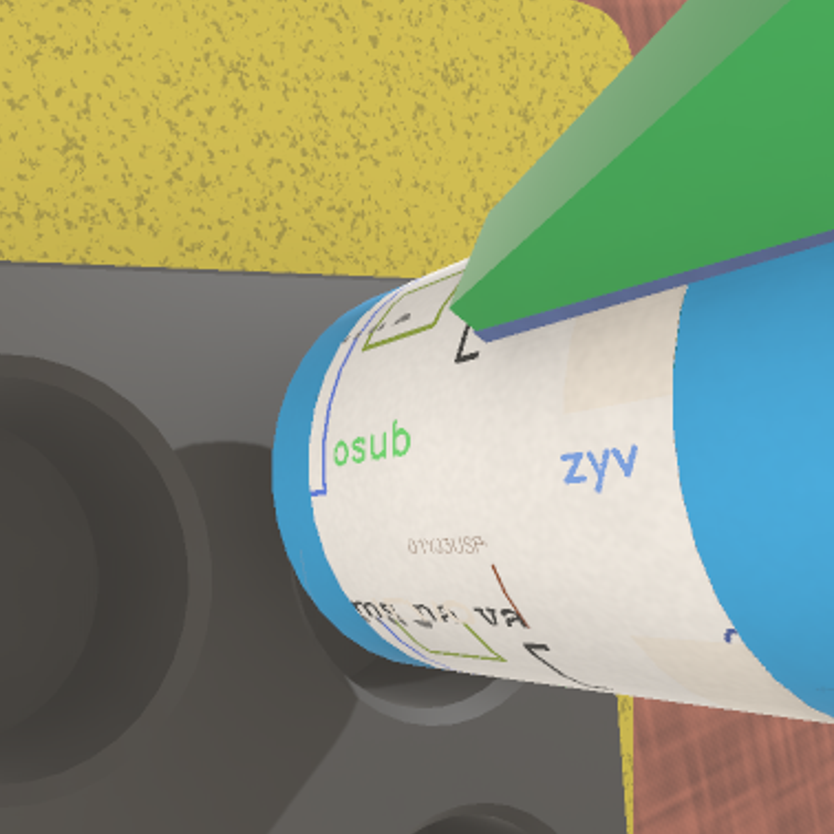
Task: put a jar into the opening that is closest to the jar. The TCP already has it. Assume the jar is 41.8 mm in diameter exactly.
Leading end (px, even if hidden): [421, 479]
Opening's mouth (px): [440, 539]
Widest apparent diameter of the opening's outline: 339 px
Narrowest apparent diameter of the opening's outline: 259 px
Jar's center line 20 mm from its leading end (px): [575, 459]
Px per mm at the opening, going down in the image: 7.6
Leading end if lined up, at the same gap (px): [524, 535]
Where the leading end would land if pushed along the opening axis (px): [344, 489]

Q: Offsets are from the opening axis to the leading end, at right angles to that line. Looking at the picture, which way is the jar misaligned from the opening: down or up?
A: Up

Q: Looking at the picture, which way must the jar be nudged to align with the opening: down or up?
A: Down

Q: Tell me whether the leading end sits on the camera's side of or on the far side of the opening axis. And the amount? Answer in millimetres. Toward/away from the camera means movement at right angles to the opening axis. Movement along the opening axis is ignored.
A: 15.0 mm to the camera's side

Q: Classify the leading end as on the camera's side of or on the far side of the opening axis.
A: Camera's side

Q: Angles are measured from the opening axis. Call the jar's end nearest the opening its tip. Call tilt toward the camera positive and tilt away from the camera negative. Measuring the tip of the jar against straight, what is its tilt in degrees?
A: -2.8°

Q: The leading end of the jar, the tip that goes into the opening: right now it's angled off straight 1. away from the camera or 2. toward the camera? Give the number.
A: 1
